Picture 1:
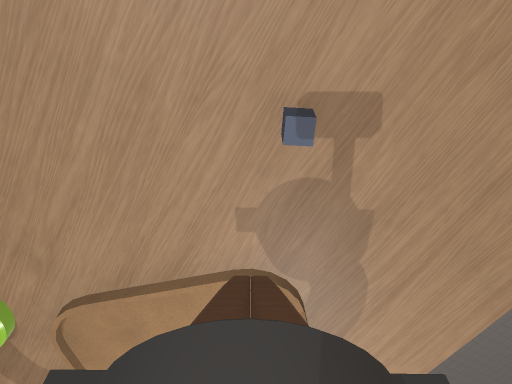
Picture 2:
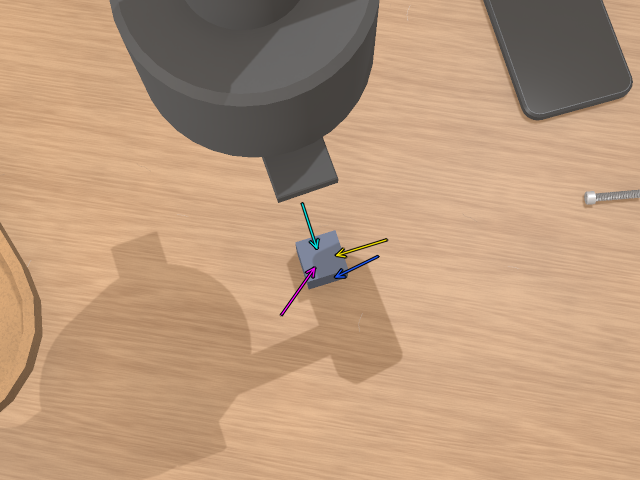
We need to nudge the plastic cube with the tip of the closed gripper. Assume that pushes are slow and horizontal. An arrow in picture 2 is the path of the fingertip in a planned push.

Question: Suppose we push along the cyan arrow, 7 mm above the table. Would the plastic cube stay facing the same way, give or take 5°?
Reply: Yes.
